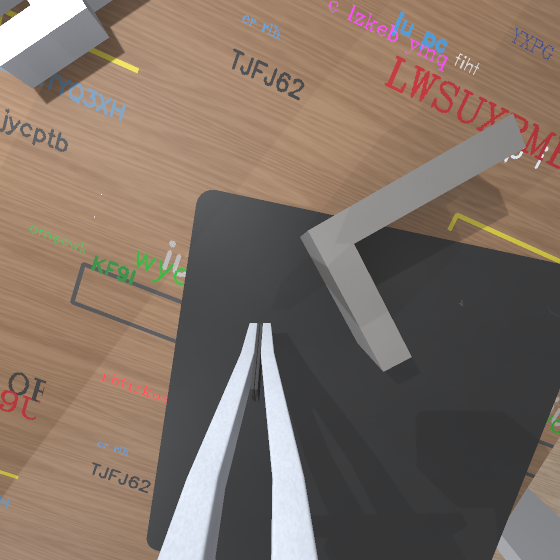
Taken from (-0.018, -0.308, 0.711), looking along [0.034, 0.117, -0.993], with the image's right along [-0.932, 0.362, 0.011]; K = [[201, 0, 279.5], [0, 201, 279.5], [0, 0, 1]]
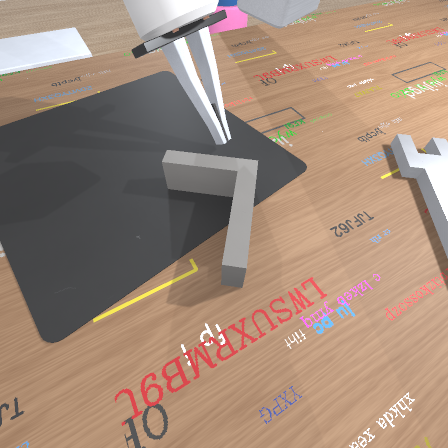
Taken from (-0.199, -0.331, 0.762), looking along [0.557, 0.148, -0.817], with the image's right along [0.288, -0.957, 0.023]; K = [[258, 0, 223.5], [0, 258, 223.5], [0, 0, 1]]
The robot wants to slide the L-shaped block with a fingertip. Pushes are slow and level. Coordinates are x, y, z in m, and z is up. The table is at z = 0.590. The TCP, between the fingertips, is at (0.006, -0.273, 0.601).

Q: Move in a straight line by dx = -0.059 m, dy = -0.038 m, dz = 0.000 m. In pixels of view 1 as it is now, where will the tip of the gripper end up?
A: (335, 227)

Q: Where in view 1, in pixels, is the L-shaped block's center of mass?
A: (378, 240)

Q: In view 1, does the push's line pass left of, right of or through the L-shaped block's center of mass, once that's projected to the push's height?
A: Left of it

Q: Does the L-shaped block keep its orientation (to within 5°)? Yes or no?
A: No
